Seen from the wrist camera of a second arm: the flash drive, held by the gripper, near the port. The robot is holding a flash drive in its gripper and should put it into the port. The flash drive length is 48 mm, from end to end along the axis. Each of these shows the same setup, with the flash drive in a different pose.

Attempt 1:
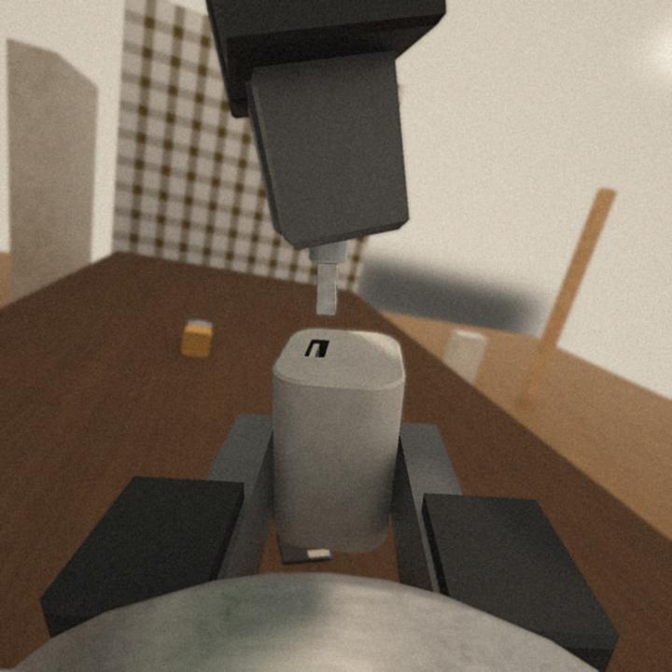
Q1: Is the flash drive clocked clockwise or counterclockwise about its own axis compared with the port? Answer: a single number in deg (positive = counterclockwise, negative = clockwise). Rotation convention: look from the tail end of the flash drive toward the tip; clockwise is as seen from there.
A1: 3

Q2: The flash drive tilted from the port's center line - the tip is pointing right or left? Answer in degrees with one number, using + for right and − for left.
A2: 0

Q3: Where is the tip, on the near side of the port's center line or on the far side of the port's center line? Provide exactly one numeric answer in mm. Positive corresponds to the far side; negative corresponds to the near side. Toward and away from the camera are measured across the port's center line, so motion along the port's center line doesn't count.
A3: 1.1

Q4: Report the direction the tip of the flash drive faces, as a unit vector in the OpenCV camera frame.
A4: [-0.05, 0.94, 0.33]

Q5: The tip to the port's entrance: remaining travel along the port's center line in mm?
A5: 9.9 mm

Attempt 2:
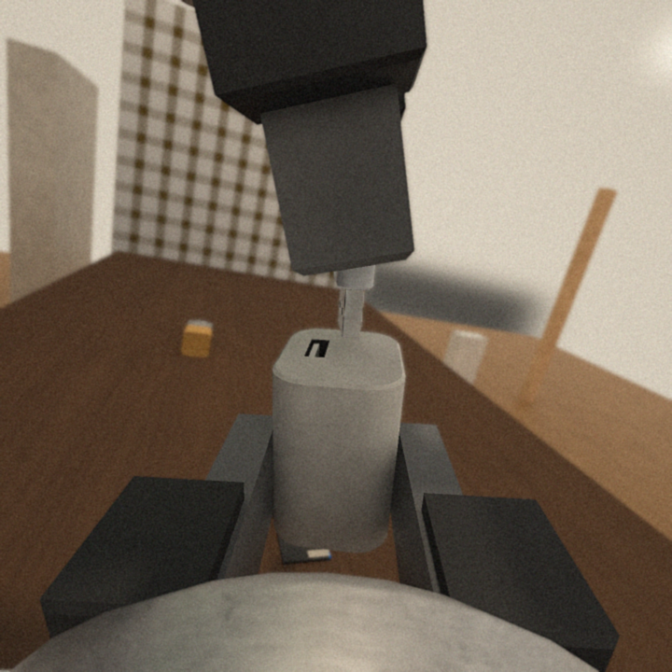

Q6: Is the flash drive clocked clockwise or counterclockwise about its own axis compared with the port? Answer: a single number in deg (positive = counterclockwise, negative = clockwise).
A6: 10

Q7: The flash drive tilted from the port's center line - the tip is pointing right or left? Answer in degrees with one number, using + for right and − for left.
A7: -1

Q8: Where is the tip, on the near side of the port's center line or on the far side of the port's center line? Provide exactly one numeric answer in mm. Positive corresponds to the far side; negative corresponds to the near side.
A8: 2.3

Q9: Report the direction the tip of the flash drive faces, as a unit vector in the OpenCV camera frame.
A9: [-0.07, 0.93, 0.36]

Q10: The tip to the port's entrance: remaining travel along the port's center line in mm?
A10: 4.4 mm

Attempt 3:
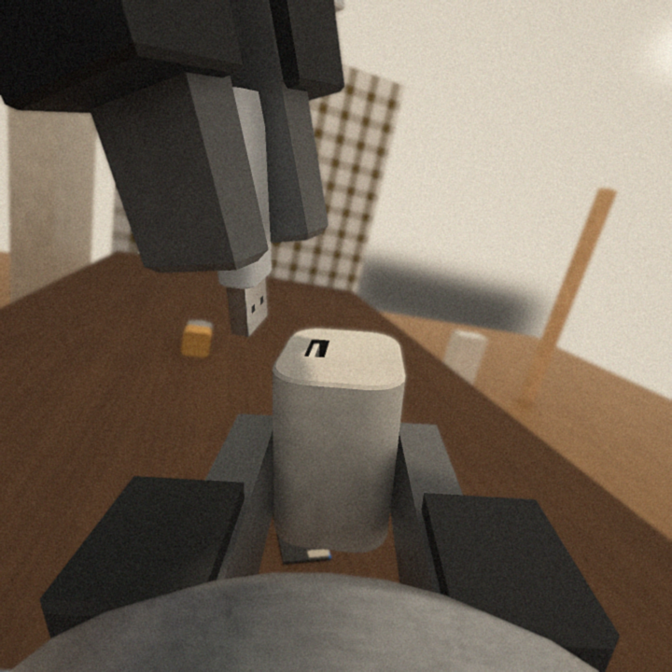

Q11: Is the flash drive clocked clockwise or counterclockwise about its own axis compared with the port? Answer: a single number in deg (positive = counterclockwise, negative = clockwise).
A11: -7

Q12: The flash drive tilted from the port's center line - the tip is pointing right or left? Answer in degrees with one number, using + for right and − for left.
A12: 2

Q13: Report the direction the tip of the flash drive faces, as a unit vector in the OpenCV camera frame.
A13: [-0.03, 0.88, 0.47]

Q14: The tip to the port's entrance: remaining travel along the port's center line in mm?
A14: 5.5 mm

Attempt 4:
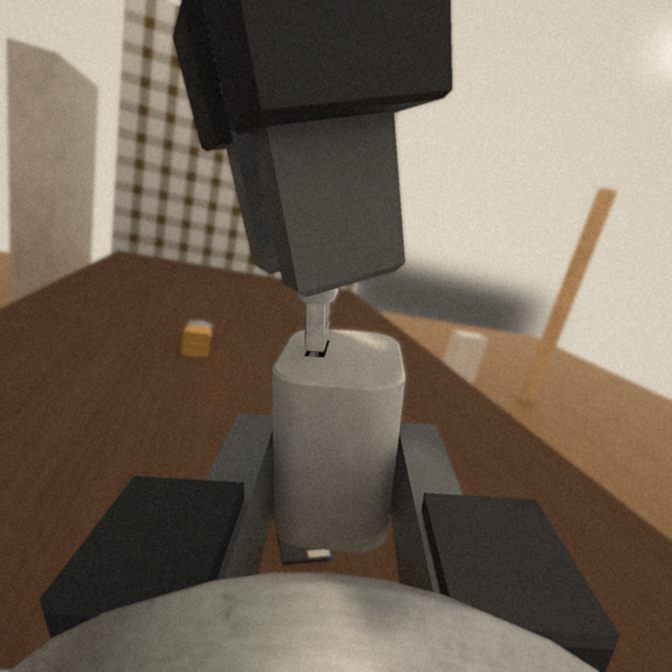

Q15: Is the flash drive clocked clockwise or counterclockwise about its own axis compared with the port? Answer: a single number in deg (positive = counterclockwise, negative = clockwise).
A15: 0

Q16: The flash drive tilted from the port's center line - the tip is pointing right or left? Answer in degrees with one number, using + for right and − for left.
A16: 0

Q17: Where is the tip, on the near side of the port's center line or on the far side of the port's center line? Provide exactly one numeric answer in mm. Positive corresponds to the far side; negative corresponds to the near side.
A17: 0.0

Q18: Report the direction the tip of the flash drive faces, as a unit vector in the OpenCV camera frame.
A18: [-0.05, 0.94, 0.33]

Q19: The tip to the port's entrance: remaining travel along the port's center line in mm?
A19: 1.2 mm

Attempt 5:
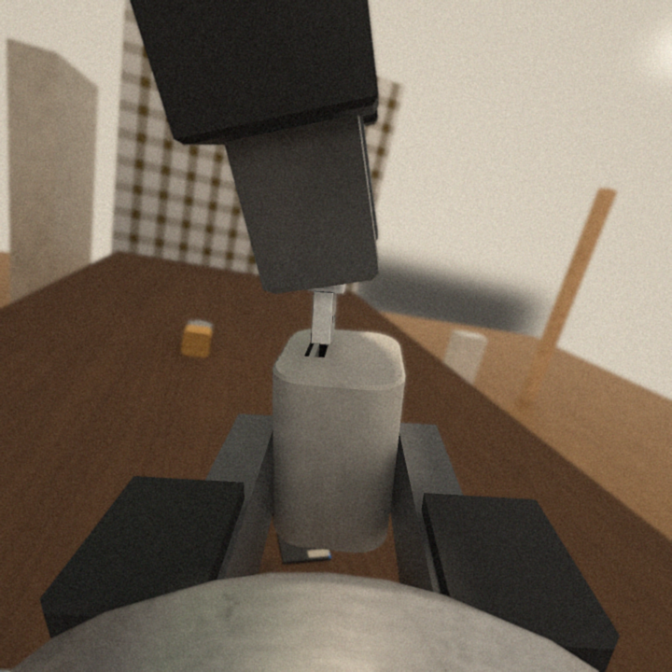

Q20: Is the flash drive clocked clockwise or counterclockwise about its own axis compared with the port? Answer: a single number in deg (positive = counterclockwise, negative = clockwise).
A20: 0

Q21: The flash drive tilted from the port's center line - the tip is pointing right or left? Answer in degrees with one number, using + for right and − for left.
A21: -2

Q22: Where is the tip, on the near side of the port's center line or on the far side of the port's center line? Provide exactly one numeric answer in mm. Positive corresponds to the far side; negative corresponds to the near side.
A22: -1.6

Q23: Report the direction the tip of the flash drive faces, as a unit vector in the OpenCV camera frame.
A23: [-0.07, 0.99, 0.09]

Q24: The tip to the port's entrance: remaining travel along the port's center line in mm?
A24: 2.2 mm

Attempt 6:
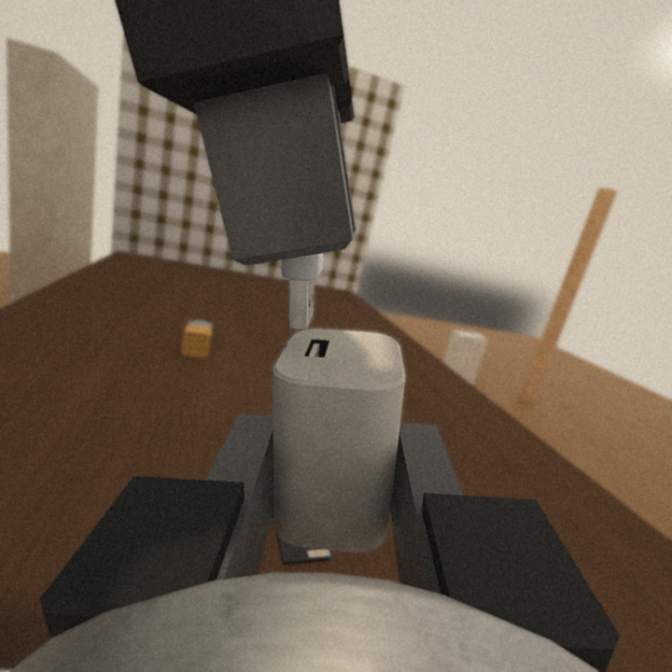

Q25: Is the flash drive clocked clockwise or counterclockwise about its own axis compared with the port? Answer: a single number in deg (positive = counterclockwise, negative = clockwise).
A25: 1

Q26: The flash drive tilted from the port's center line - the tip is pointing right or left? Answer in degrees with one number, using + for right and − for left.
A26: 0

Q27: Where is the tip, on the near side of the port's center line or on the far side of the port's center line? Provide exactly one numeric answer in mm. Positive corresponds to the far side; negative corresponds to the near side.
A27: 3.3

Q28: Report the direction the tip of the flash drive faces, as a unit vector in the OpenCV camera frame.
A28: [-0.06, 0.94, 0.35]

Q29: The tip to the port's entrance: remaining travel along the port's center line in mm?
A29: 5.7 mm
